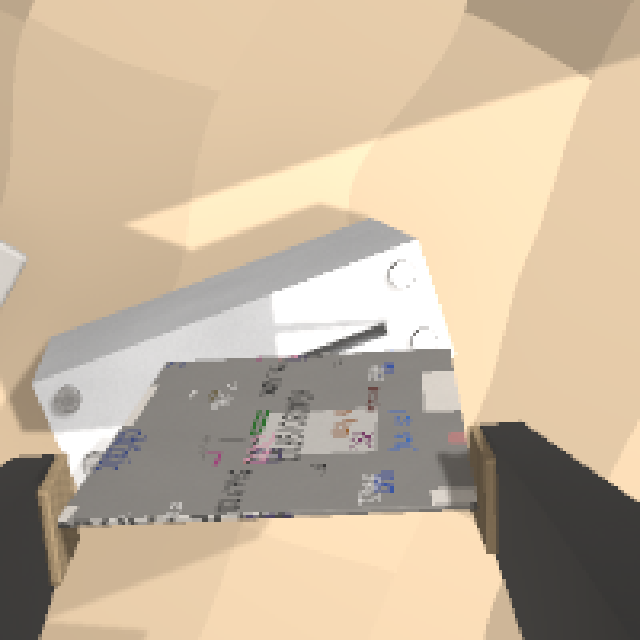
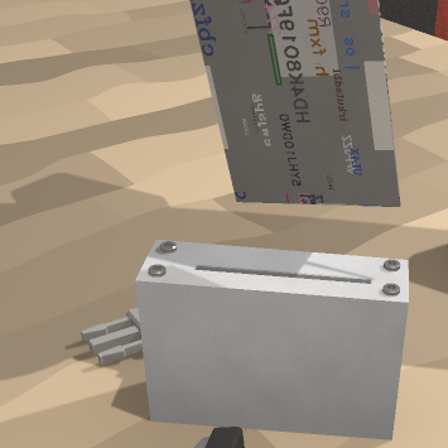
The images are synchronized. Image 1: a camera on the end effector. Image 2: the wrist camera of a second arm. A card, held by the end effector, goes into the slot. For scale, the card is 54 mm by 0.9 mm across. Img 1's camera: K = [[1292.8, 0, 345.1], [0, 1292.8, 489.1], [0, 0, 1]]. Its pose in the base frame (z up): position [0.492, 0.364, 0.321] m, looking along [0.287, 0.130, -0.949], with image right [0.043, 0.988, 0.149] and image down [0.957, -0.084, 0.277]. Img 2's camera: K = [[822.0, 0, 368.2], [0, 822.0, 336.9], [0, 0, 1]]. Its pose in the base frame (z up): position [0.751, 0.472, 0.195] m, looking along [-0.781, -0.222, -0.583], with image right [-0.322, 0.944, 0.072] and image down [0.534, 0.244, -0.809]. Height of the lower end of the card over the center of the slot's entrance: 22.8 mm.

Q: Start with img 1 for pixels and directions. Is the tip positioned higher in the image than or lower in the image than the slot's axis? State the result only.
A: higher
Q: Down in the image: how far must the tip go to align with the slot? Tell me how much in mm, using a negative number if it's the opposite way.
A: 8.0
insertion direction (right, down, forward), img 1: [-0.15, -0.28, 0.95]
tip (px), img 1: (307, 357)
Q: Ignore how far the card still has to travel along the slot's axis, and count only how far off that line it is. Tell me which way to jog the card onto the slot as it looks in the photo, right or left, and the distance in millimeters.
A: Left, 7.0 millimeters
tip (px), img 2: (316, 204)
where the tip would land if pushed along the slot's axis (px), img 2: (313, 268)
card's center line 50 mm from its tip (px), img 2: (287, 37)
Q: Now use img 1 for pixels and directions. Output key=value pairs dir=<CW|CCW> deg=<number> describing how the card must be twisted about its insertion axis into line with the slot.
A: dir=CCW deg=15.7
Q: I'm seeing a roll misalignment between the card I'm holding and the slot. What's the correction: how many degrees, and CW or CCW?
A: 15.7° CCW
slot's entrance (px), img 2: (283, 274)
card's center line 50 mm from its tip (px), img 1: (287, 433)
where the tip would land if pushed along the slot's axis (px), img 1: (294, 337)
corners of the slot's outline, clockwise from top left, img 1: (133, 418), (384, 323), (388, 334), (137, 429)
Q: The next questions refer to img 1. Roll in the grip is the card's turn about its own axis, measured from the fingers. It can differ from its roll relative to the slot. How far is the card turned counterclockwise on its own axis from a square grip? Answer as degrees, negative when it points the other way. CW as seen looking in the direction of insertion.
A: 0.0
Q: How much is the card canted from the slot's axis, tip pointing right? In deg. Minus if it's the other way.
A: 10.6
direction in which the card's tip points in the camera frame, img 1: [0.04, -0.33, 0.94]
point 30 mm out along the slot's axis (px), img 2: (284, 187)
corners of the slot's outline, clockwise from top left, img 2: (196, 265), (370, 279), (370, 283), (194, 269)
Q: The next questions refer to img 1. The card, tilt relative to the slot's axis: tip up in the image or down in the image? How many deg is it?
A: up, 3.1°
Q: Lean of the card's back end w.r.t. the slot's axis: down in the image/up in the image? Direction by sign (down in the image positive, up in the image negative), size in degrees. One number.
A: 3.1
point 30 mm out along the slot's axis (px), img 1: (275, 407)
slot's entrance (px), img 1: (261, 376)
